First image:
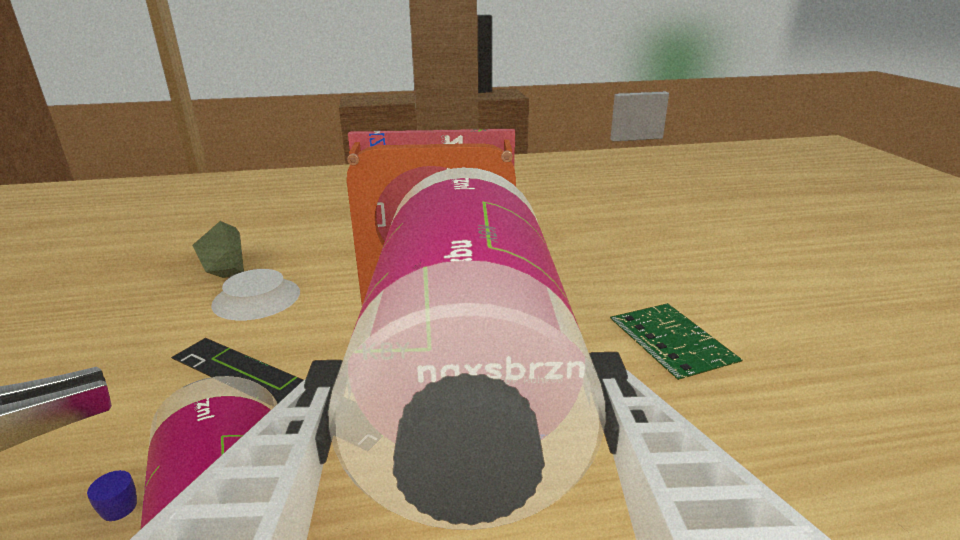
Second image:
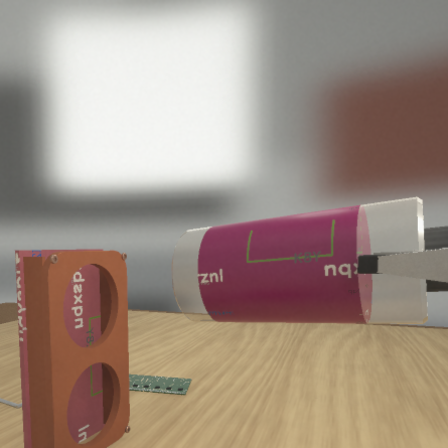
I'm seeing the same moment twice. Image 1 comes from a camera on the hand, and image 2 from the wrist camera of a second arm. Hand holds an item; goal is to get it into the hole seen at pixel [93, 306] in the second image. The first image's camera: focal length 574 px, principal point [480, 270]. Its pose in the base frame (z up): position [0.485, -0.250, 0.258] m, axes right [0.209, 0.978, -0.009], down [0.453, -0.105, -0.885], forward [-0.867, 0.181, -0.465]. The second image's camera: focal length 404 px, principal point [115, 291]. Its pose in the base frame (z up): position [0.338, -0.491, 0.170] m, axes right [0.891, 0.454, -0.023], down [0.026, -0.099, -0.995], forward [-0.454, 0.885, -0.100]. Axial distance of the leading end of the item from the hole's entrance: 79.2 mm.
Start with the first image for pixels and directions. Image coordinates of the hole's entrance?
[433, 222]
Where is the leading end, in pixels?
[465, 239]
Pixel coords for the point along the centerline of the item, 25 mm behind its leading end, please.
[465, 260]
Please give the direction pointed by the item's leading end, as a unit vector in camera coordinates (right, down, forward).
[-0.03, -0.39, 0.92]
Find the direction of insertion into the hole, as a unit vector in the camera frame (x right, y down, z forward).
[-0.04, -0.46, 0.89]
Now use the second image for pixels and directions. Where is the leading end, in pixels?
[193, 275]
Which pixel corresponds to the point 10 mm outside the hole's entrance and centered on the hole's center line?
[102, 306]
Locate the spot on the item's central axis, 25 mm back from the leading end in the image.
[226, 273]
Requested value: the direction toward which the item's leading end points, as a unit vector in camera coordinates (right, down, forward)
[-0.79, 0.04, 0.61]
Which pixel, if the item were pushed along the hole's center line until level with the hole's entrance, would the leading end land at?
[106, 274]
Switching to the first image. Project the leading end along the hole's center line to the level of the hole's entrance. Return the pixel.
[463, 181]
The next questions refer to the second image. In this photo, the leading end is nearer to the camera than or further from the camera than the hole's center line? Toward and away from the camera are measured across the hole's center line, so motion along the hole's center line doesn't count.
Further
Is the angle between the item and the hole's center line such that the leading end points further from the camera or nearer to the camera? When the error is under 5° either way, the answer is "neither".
neither
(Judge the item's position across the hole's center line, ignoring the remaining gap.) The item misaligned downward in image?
No
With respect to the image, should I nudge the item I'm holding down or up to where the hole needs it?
down
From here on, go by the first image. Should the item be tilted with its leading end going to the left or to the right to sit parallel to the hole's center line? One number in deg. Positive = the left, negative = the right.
1
